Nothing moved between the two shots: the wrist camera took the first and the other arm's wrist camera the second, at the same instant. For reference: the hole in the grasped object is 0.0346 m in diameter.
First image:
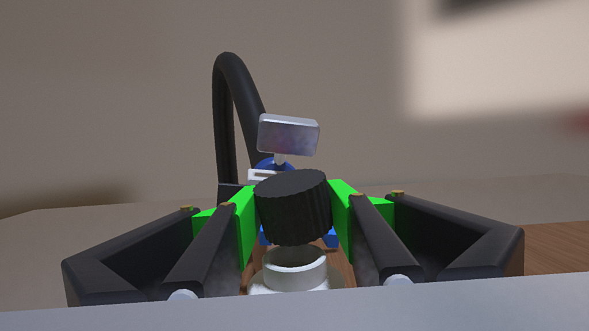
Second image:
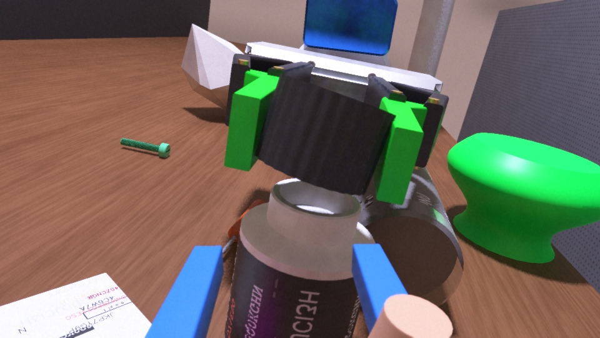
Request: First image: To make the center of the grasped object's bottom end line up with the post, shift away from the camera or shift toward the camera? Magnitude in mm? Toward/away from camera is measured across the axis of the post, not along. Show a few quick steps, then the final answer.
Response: The first image: lower end at (299, 226), post at (293, 255)
The second image: lower end at (310, 171), post at (316, 195)
Let g be the gap along the axis, d the offset away from the first image's camera, and s the offset to the right in the first image
s ≈ 3.8 mm
In the first image it looks 14.7 mm out along the axis: 0.91 g + 0.41 d - 0.01 s = 14.7
In the second image it looks 7.3 mm out along the axis: 0.92 g - 0.39 d = 7.3
Solving: g = 11.9 mm, d = 9.4 mm
Answer: Toward, 9.4 mm
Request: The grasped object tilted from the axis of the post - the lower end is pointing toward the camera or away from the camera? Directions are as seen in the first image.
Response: Away
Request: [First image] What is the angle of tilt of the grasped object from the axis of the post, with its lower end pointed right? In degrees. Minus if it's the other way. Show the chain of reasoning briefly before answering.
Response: Lower end at (299, 226)
20 mm back along its center line: (291, 192)
If it were straight, that would be at (296, 189)
The difference has a component of 5.5 px left
At about 1.9 px/mm, that's 5.5 / 1.9 = 2.9 mm
Its tail end leans asin(2.9 / 20) = 8° that way, so its lower end points right
Answer: +8
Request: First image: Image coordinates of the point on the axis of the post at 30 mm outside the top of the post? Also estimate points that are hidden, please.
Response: (289, 197)
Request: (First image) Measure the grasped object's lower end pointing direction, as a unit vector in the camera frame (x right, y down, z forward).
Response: [0.21, 0.94, 0.27]
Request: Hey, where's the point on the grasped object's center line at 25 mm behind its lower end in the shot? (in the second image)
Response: (337, 97)
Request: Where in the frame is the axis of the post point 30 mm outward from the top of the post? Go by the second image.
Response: (334, 114)
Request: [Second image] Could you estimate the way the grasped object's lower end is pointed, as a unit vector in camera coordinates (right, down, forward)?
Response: [-0.33, 0.93, 0.18]
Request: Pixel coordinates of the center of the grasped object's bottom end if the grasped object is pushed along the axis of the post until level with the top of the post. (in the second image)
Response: (303, 204)
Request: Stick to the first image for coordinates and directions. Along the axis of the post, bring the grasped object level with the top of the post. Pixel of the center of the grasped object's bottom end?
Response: (300, 247)
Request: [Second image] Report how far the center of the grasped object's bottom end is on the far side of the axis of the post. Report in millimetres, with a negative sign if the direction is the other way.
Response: -9.4
